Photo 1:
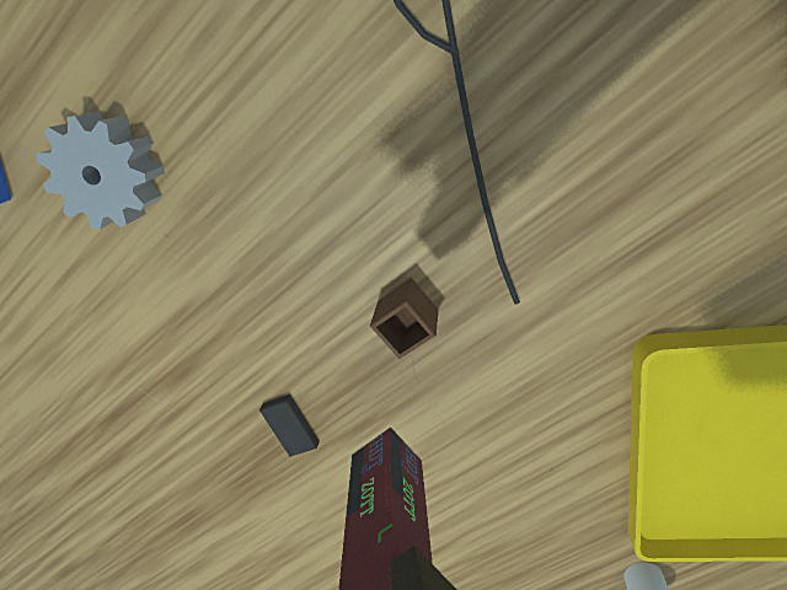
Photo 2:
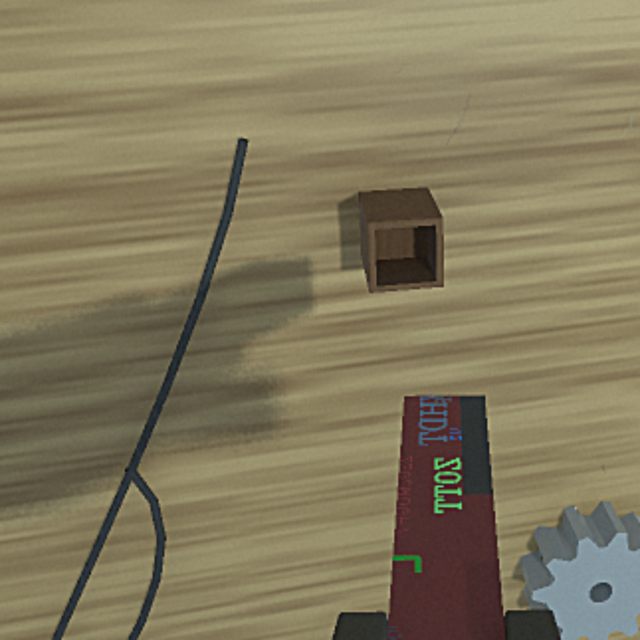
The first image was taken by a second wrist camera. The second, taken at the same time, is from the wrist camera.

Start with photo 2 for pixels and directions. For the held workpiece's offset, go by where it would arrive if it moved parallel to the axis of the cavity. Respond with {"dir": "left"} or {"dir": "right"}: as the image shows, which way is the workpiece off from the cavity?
{"dir": "left"}
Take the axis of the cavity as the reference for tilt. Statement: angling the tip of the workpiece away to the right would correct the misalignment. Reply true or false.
false
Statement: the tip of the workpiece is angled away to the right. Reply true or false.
true
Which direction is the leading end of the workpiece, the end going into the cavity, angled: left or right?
right
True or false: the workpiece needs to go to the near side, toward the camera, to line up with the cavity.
False
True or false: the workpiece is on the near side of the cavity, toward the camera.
True
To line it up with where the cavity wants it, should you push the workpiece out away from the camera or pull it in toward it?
Push out
